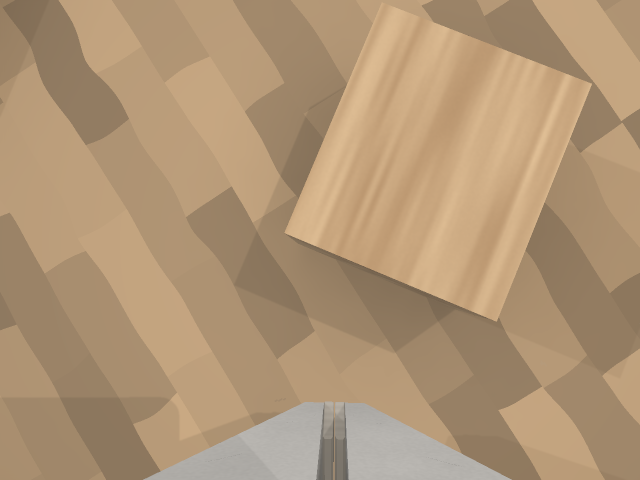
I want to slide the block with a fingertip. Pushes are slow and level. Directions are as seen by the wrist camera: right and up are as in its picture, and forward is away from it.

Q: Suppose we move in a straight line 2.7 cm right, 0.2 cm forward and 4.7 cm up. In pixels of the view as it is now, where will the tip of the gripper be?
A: [449, 221]

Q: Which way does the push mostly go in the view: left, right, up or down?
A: up

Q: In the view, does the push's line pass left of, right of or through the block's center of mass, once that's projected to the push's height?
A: Right of it

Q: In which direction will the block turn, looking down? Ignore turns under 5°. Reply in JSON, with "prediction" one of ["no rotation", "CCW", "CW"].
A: {"prediction": "CCW"}

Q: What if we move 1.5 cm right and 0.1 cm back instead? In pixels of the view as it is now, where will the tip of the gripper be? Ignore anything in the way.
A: [400, 427]
